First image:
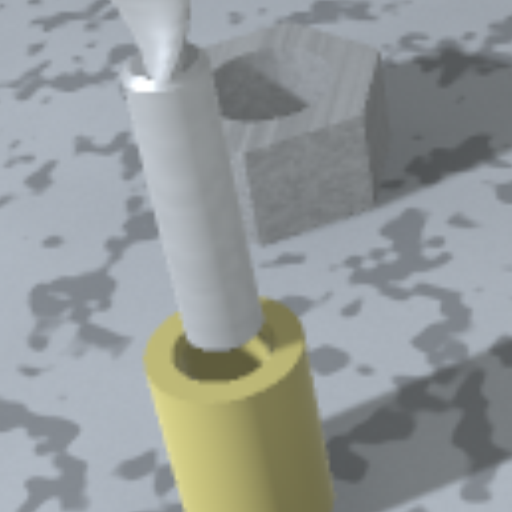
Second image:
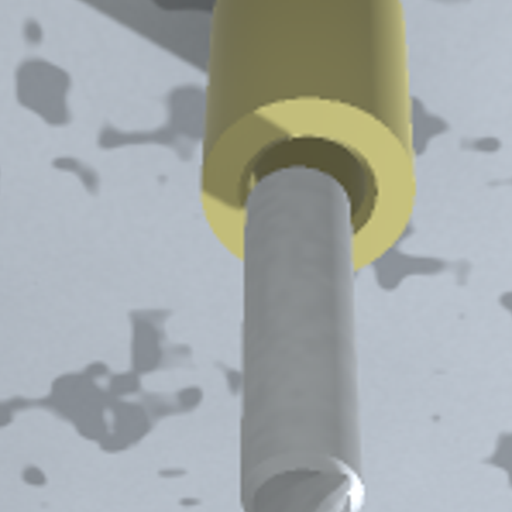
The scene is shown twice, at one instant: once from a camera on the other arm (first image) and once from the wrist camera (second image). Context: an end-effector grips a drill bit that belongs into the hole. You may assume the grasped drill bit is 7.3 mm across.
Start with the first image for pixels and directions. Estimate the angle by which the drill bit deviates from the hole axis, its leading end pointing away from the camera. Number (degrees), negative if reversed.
0.6

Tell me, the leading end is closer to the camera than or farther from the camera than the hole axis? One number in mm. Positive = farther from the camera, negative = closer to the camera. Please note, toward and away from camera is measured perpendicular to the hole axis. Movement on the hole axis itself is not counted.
0.5

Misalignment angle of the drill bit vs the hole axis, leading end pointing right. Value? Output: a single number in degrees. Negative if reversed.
0.4

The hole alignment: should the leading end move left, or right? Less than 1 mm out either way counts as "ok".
ok
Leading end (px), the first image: (225, 329)
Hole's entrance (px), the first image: (223, 346)
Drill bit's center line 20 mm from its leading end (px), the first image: (184, 151)
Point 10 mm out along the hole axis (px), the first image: (204, 261)
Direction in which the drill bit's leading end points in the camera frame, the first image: [0.09, 0.70, 0.71]
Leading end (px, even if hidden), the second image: (297, 205)
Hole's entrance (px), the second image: (307, 193)
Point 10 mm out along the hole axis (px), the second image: (307, 284)
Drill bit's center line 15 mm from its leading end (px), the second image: (299, 347)
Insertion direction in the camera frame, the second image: [0.00, -0.78, 0.63]
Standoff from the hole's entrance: 1.5 mm
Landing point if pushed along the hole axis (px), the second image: (297, 193)
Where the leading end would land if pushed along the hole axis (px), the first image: (228, 342)

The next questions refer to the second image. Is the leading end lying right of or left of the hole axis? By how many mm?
0.7 mm left

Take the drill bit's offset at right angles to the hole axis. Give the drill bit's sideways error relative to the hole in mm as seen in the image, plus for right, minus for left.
-0.7 mm
